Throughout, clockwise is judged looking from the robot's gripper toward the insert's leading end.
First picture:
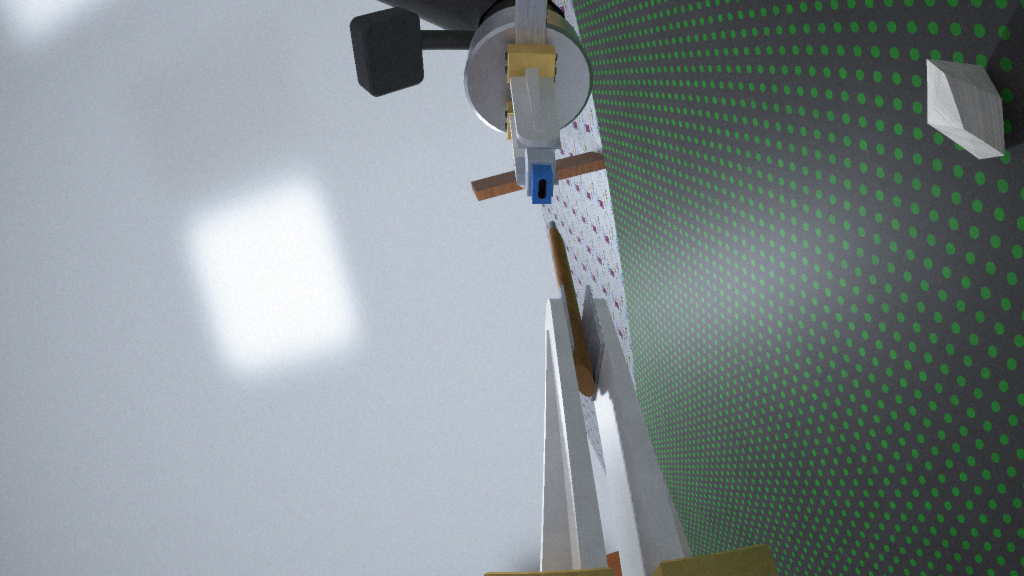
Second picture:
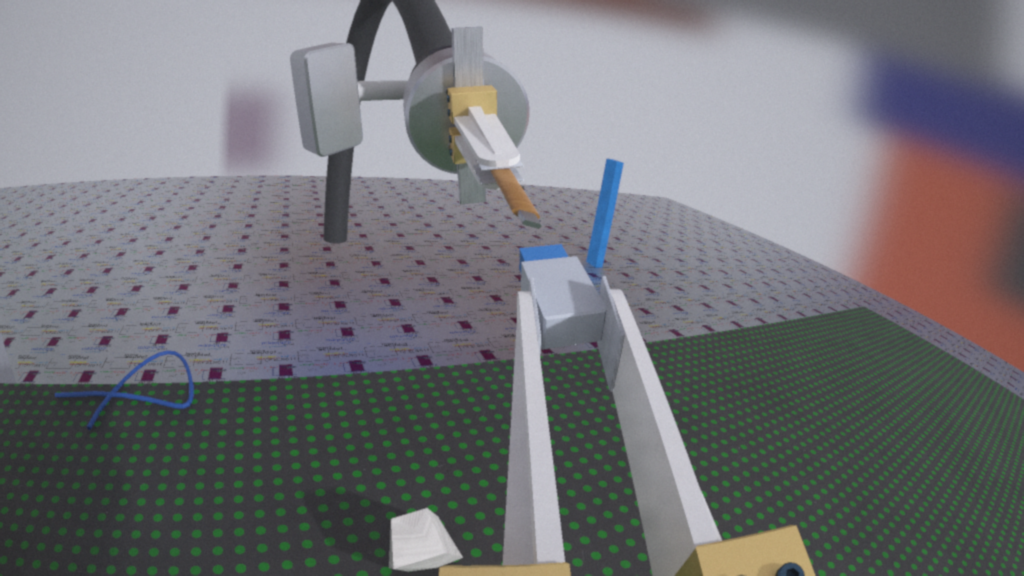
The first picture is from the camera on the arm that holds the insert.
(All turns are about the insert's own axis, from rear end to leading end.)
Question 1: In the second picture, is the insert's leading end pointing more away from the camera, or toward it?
toward

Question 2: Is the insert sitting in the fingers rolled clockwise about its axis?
no
